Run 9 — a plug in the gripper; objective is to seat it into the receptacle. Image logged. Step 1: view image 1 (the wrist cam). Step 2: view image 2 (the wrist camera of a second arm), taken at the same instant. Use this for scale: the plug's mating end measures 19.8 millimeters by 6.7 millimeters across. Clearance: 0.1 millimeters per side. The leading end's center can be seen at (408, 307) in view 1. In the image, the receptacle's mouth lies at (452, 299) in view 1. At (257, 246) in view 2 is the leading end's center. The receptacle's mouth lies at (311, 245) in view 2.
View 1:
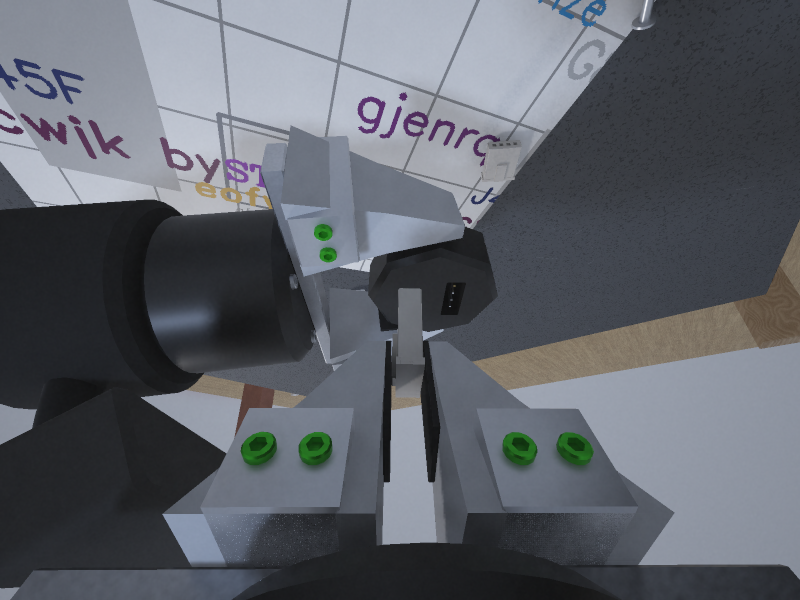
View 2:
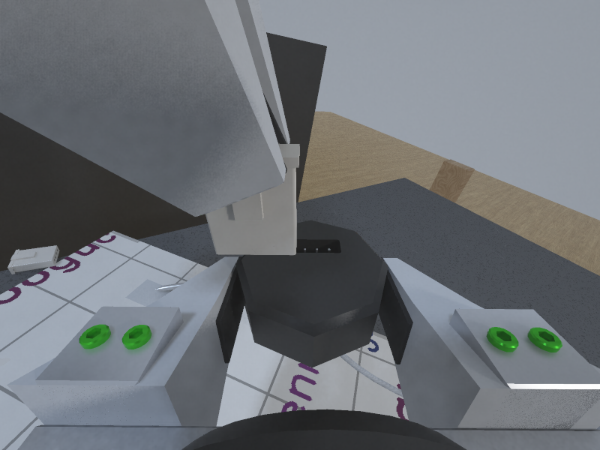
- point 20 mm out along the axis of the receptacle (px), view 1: (458, 345)
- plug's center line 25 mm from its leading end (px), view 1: (408, 381)
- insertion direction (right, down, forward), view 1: [0.00, -0.79, 0.61]
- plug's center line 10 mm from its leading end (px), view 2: (253, 214)
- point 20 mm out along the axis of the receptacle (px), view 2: (312, 194)
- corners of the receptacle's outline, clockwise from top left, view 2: (282, 239), (339, 239), (341, 253), (281, 252)
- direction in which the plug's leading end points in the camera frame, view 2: [0.00, 0.80, 0.60]
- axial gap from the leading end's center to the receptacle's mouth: 15 mm
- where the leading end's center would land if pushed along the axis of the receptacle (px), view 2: (262, 284)
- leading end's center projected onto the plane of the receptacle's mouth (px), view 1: (407, 273)

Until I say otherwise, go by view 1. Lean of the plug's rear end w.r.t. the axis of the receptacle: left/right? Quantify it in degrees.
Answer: left, 1 deg

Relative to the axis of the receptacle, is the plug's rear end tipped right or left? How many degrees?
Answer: left, 1 deg

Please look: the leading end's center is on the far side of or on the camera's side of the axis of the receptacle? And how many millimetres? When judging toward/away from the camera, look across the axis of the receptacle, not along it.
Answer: camera's side, 17 mm

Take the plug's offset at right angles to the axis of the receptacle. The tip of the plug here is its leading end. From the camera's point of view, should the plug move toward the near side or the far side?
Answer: Toward the far side.

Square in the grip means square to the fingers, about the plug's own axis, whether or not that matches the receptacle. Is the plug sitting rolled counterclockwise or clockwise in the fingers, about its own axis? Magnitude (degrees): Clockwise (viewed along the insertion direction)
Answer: 0 deg

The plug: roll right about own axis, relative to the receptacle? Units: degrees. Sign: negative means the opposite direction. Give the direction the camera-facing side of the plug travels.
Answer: 0
